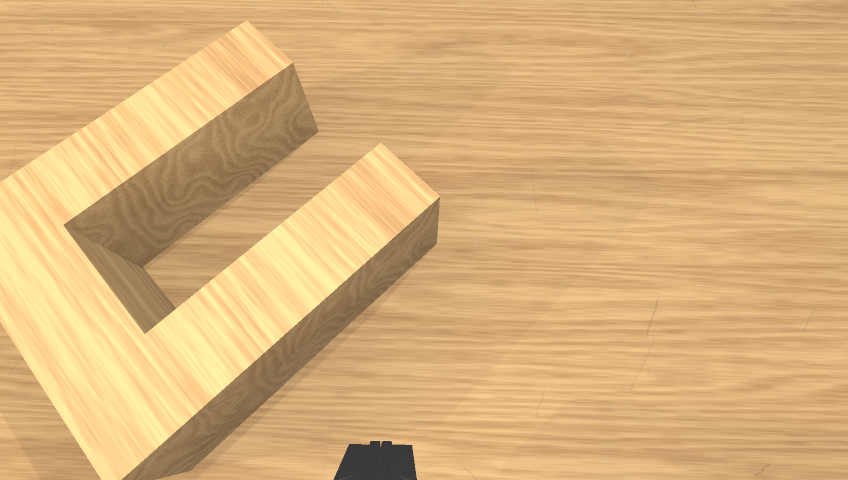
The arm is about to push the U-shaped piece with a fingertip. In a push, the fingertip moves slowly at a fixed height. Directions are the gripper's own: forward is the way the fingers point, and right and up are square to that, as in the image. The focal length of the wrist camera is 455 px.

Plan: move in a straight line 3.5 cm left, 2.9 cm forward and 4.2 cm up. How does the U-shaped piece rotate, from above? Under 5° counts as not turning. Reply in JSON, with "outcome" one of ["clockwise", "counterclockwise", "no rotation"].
{"outcome": "counterclockwise"}

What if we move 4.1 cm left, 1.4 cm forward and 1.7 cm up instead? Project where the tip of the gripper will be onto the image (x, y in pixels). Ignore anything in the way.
(225, 375)
